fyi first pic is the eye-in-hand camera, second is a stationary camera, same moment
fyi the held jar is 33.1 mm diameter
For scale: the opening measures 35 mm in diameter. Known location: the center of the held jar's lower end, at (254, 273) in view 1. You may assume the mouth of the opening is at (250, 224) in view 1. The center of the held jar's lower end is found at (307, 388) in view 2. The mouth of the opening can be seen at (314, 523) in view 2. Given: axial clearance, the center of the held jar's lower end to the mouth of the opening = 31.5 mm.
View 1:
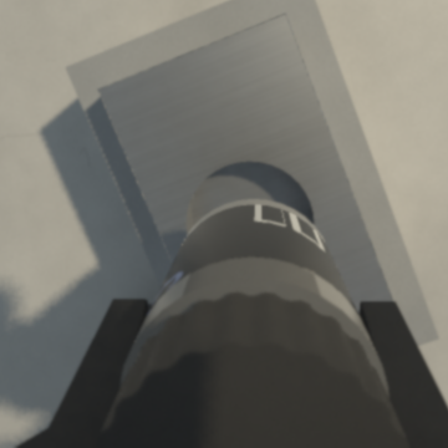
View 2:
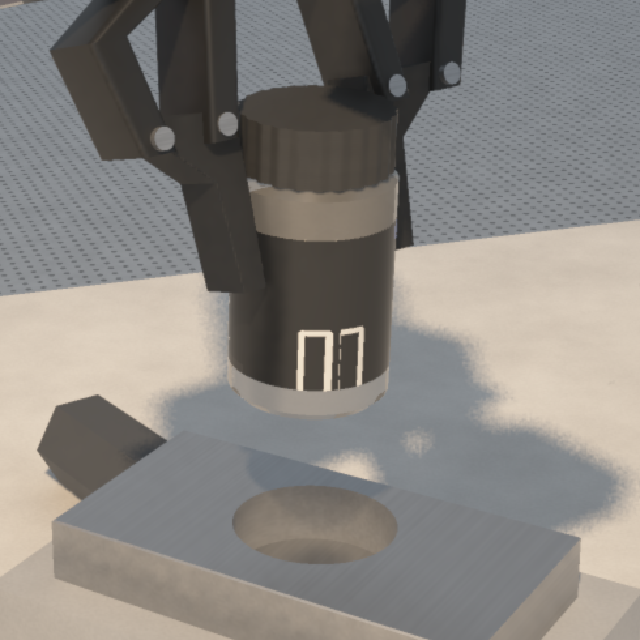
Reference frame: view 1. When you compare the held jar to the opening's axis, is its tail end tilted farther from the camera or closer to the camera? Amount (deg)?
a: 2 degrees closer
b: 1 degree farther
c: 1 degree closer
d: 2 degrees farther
a
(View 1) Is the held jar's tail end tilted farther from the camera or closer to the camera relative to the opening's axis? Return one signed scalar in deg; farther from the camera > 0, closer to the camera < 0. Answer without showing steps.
-2
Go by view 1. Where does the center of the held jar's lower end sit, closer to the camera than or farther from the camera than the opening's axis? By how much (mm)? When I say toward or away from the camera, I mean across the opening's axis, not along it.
farther, 1.3 mm
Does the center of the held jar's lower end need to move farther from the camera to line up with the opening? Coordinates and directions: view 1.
no
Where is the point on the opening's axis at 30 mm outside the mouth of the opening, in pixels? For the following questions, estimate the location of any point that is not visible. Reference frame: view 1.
(249, 265)
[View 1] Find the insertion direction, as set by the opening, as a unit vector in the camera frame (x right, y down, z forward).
[0.02, -0.14, 0.99]
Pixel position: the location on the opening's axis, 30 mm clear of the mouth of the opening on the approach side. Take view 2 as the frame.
(315, 395)
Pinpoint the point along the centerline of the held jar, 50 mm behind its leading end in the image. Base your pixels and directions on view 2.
(314, 161)
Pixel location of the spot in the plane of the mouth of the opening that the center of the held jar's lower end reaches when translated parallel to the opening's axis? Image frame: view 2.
(306, 522)
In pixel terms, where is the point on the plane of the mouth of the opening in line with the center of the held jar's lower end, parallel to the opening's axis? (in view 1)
(254, 228)
